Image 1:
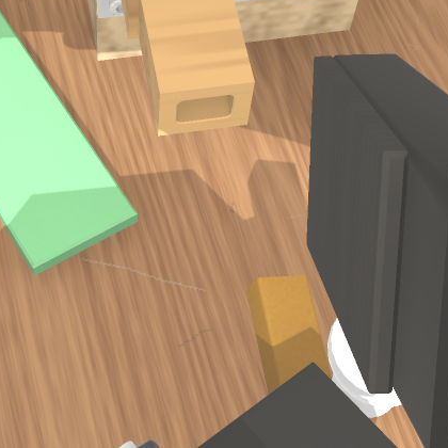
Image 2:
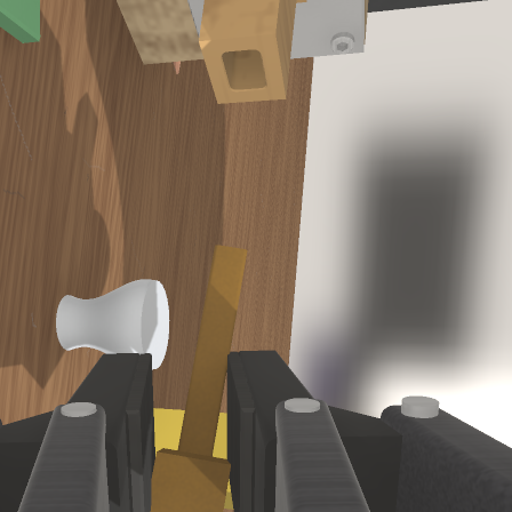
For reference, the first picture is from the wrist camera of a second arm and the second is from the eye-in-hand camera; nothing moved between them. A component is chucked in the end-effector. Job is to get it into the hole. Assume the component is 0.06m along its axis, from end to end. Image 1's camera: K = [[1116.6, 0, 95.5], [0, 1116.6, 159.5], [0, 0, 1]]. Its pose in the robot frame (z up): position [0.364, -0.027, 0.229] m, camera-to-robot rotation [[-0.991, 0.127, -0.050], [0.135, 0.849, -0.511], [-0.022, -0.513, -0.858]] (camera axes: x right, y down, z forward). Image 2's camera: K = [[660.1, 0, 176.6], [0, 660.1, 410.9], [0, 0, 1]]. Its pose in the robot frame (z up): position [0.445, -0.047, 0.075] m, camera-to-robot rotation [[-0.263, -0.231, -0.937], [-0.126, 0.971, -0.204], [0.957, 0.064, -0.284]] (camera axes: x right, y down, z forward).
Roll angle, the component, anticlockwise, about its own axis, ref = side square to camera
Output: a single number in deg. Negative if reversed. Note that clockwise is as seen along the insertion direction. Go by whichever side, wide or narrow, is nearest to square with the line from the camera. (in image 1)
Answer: -25.9
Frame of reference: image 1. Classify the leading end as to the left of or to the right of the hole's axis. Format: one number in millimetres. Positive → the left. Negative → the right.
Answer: -5.6
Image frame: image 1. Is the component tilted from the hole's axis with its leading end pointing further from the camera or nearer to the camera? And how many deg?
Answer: 3.1 degrees nearer
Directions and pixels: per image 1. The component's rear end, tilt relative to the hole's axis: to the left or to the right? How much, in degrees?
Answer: 0.5 degrees left
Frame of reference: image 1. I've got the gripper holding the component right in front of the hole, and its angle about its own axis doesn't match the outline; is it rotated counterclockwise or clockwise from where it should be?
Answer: It's rotated 14.1° clockwise from where it should be.
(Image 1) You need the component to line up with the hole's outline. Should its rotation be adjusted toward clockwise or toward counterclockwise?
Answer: It should be adjusted toward counterclockwise.
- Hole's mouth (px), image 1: [205, 109]
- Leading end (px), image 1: [276, 283]
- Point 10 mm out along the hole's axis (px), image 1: [214, 152]
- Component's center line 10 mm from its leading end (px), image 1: [288, 336]
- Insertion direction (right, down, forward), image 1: [-0.13, -0.85, 0.51]
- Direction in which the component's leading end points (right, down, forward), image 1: [-0.14, -0.88, 0.46]
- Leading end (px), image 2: [229, 257]
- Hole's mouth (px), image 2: [244, 71]
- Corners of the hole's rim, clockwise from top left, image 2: [220, 53], [259, 49], [267, 88], [230, 91]
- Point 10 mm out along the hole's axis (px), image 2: [239, 114]
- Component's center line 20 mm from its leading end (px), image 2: [213, 351]
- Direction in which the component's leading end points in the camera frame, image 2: [0.18, -0.97, 0.19]
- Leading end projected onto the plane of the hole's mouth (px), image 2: [249, 90]
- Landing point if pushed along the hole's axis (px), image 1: [233, 105]
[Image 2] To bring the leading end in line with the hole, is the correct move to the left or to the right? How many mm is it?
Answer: 1.5 mm left
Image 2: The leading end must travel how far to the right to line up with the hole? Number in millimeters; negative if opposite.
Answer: -1.5
